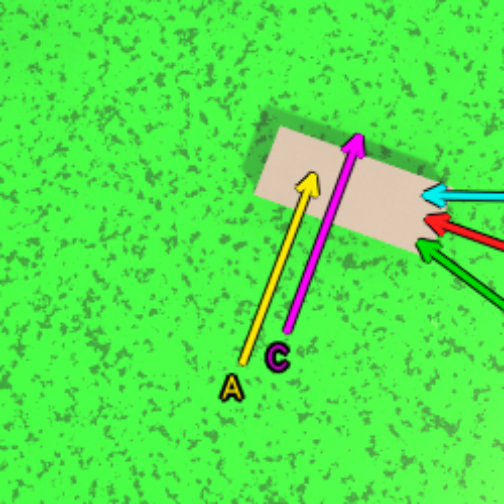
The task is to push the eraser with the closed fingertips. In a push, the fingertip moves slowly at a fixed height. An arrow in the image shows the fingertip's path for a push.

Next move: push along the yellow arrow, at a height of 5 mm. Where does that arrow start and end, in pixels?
From (242, 362) to (313, 176)

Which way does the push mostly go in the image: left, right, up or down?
up

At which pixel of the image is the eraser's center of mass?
(355, 193)

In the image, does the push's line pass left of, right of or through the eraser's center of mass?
Left of it

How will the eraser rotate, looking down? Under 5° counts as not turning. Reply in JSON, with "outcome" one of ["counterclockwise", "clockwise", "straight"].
{"outcome": "clockwise"}
